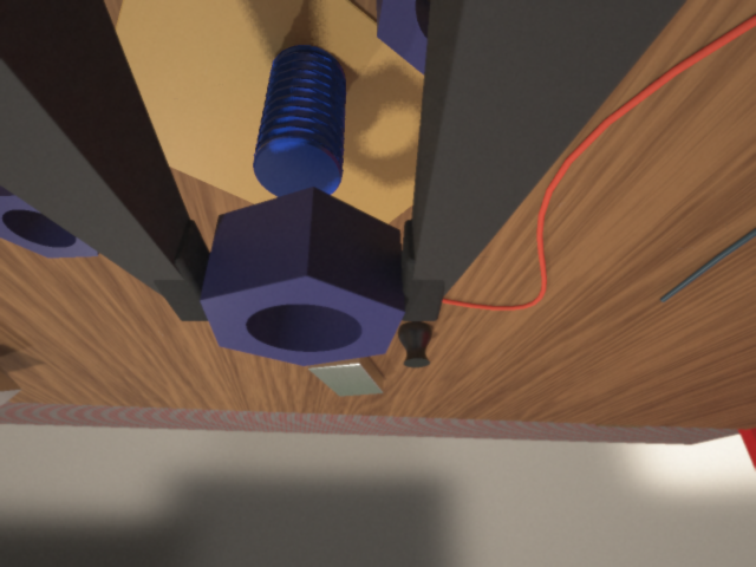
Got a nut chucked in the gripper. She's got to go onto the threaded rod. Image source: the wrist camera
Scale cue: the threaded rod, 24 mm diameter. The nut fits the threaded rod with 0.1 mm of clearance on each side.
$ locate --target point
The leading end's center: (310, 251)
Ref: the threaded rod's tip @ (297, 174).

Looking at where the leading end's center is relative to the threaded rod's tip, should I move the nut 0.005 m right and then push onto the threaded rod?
No. That move goes the wrong way. Shift the nut 0.005 m left. Then guide it straight on.
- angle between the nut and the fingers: 94.5 degrees
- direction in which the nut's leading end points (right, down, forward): [-0.01, -0.86, 0.51]
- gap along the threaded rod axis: 0.024 m
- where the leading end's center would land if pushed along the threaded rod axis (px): (317, 177)
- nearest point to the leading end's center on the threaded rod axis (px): (289, 248)
